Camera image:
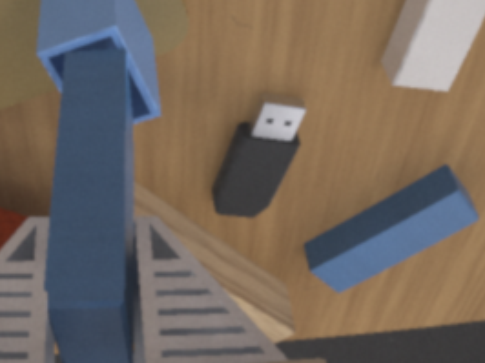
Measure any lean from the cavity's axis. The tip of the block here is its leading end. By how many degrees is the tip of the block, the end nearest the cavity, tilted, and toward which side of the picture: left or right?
2° to the right
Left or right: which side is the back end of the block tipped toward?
Left
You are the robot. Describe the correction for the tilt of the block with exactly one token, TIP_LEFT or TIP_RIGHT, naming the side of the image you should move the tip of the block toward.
TIP_LEFT
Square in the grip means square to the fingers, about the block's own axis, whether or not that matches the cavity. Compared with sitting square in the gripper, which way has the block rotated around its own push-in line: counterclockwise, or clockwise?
It has rotated counterclockwise, by 6 degrees.
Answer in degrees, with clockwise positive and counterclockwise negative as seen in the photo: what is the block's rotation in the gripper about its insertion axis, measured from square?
-6°
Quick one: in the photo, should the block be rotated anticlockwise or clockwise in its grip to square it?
It should be rotated clockwise in its grip.
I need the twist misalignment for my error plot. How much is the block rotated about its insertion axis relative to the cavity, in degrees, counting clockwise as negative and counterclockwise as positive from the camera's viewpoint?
-17°
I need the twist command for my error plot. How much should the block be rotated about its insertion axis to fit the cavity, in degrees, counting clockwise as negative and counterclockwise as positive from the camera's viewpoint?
17°
